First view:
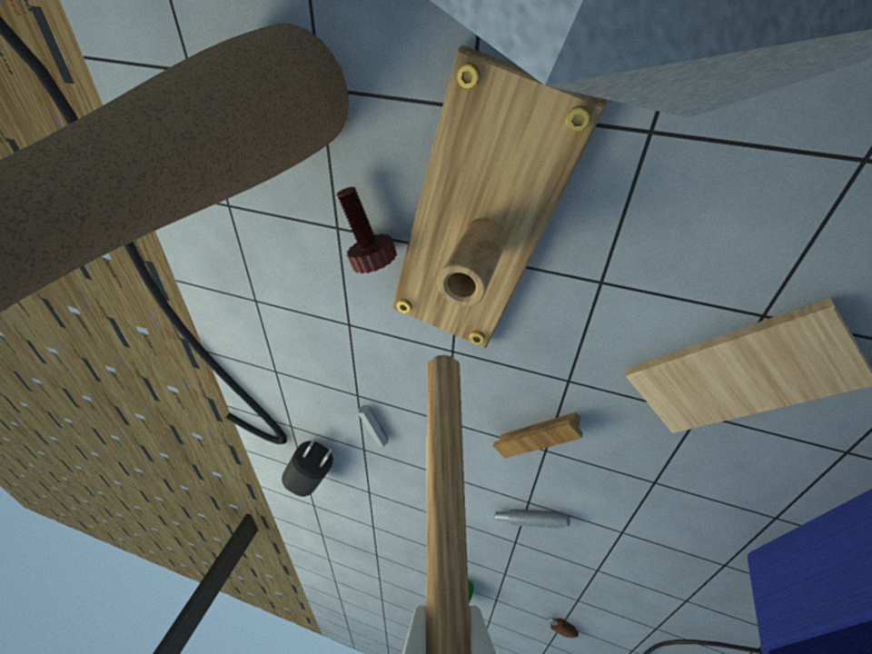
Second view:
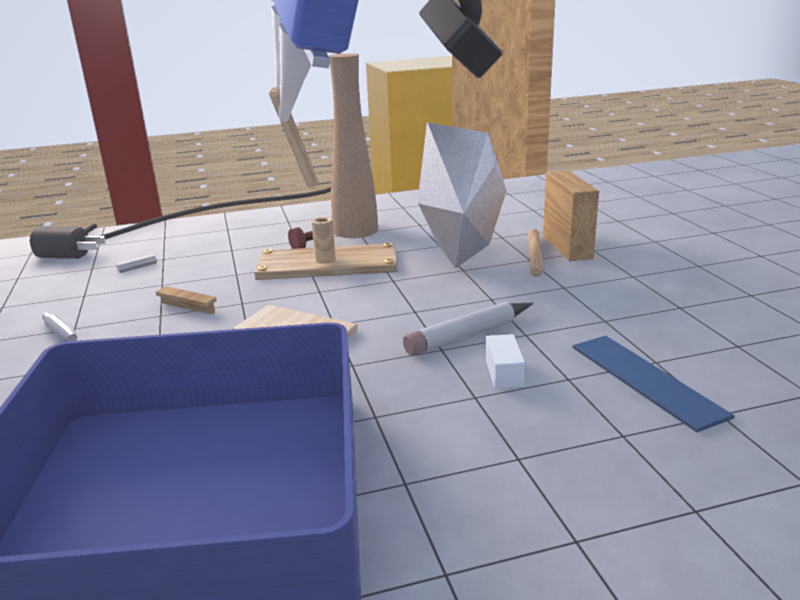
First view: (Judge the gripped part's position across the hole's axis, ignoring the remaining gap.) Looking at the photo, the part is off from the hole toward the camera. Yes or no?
No
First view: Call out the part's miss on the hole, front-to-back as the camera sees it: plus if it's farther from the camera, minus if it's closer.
+4 mm
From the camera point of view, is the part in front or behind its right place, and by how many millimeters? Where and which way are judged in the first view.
Behind, 4 mm
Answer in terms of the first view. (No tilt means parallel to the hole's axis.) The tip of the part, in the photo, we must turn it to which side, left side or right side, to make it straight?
right
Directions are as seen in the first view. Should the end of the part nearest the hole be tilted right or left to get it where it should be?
right
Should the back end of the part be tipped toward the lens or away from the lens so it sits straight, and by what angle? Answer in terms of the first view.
Toward the lens, 11°
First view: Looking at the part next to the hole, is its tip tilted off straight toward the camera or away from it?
Its tip is tilted off toward the camera.
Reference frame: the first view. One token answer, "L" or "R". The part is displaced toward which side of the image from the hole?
R
